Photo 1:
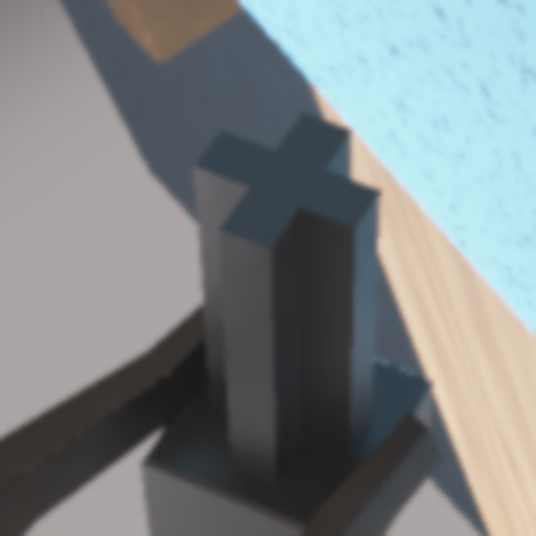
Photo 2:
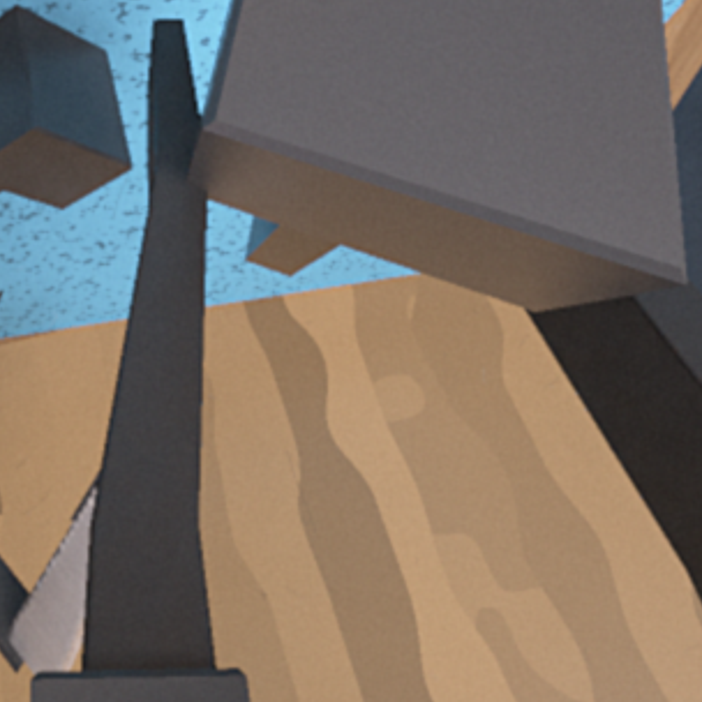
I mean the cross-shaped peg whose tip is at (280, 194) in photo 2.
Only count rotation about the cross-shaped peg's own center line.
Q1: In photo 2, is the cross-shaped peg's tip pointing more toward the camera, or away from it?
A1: away

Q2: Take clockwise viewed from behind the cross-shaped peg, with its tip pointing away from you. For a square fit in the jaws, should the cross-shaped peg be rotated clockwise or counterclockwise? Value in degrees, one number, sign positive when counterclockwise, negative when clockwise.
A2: 20

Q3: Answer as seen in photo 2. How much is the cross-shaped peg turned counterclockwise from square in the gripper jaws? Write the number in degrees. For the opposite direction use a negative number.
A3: -20

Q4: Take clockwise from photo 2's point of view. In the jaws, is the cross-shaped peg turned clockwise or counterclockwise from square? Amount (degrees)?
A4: clockwise, 20 degrees
